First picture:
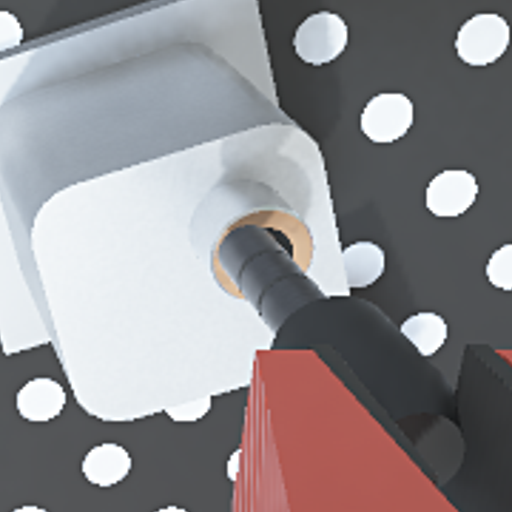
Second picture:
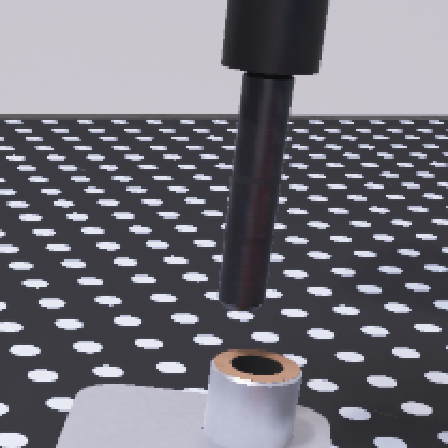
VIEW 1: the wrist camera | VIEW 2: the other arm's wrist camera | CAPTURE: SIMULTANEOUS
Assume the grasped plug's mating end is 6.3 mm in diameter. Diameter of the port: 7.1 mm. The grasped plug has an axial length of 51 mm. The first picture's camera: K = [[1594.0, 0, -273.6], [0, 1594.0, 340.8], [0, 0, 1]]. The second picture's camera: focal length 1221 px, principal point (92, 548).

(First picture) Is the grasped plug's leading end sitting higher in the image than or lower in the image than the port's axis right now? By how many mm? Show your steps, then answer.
Tip at (244, 248), port at (262, 255)
Gap along the axis ≈ 6.2 mm
Pushed straight in, it lands at (228, 229)
Its miss has a component of 26.9 px up in the image
Scale that way ≈ 8.05 px/mm
Offset = 26.9 / 8.05 = 3.3 mm
Answer: 3.3 mm higher
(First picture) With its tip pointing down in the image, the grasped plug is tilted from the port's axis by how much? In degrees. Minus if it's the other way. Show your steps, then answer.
Tip at (244, 248)
20 mm back along its center line: (299, 314)
If it were straight, that would be at (301, 320)
The difference has a component of 5.7 px up in the image
At about 9.11 px/mm, that's 5.7 / 9.11 = 0.6 mm
Its tail end leans asin(0.6 / 20) = 2° that way, so its tip points down in the image
Answer: 2
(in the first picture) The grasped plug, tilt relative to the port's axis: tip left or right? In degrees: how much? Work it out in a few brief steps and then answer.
Tip at (244, 248)
20 mm back along its center line: (299, 314)
If it were straight, that would be at (301, 320)
The difference has a component of 3.5 px left
At about 9.83 px/mm, that's 3.5 / 9.83 = 0.4 mm
Its tail end leans asin(0.4 / 20) = 1° that way, so its tip points right
Answer: 1° right
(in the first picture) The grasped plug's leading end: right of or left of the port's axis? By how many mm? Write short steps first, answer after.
Tip at (244, 248), port at (262, 255)
Gap along the axis ≈ 6.2 mm
Pushed straight in, it lands at (228, 229)
Its miss has a component of 38.4 px left
Scale that way ≈ 8.53 px/mm
Offset = 38.4 / 8.53 = 4.5 mm
Answer: 4.5 mm left
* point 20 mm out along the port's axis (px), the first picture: (320, 325)
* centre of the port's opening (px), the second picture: (256, 365)
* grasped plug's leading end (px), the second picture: (240, 306)
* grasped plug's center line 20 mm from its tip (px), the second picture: (259, 152)
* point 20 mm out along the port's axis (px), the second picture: (278, 215)
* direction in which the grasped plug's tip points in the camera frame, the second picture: [-0.06, 0.88, 0.47]
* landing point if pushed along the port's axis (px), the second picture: (234, 350)
